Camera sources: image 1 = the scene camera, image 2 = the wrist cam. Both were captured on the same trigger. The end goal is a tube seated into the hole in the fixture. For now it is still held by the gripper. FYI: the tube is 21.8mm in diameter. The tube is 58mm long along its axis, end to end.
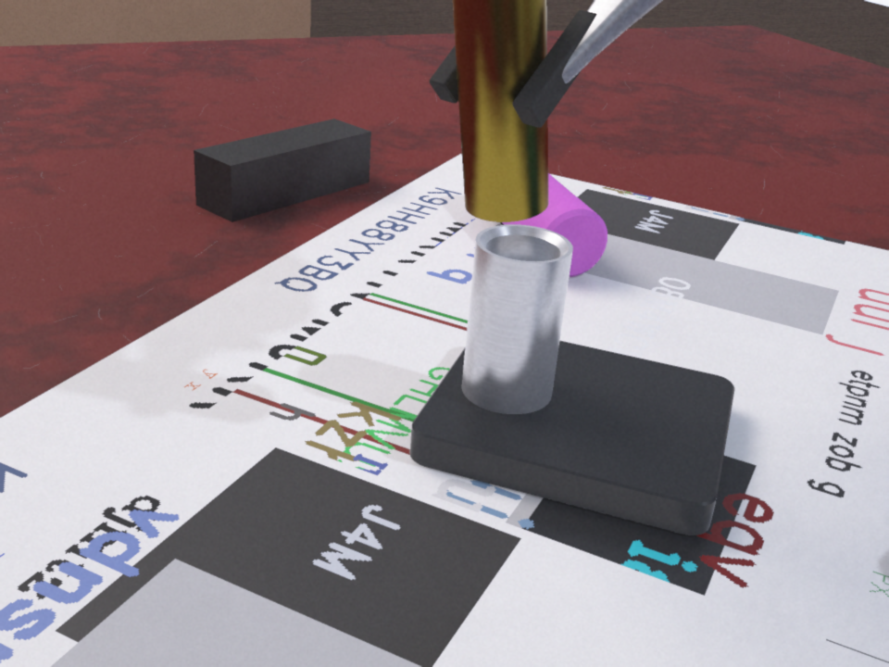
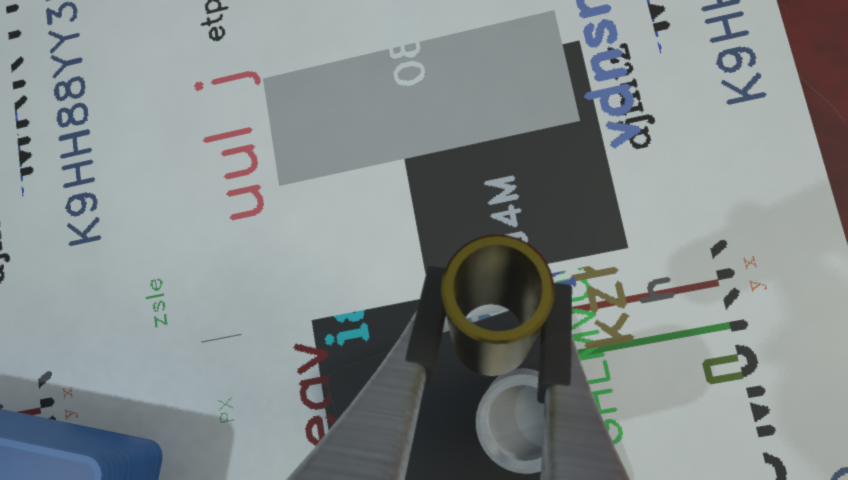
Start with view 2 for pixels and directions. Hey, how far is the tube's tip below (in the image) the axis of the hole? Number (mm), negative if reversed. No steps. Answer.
-25.6
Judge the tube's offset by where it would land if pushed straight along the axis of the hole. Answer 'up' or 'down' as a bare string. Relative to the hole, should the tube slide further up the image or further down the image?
down
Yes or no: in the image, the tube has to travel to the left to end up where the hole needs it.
No
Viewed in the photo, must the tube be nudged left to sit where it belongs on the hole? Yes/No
No
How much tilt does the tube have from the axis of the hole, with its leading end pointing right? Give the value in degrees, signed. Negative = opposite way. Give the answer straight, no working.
-4
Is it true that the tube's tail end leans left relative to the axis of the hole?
no
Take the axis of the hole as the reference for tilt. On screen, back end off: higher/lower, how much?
Higher, 9°
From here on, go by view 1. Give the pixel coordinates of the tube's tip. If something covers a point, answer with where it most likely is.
[506, 203]
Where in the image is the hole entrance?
[524, 243]
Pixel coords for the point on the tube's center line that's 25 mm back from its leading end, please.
[503, 111]
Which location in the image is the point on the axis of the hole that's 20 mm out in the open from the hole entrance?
[531, 177]
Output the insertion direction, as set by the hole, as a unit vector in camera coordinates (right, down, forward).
[-0.07, 0.88, 0.47]
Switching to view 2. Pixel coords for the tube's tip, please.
[491, 335]
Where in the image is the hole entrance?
[524, 423]
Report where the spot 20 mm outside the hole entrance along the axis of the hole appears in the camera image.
[524, 432]
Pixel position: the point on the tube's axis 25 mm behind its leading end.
[493, 318]
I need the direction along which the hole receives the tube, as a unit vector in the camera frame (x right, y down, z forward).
[0.13, 0.14, 0.98]
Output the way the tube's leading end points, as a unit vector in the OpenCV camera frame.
[0.07, 0.29, 0.95]
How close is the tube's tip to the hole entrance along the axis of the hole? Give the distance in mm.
21.4 mm
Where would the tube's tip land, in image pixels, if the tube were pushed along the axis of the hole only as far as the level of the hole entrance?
[494, 336]
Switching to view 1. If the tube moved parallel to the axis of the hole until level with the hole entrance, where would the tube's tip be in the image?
[498, 277]
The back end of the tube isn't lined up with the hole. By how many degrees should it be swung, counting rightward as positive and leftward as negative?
+7°
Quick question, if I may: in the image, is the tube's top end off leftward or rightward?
It is off 7° leftward.
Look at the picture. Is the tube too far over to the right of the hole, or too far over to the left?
left
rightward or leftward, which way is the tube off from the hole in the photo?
leftward
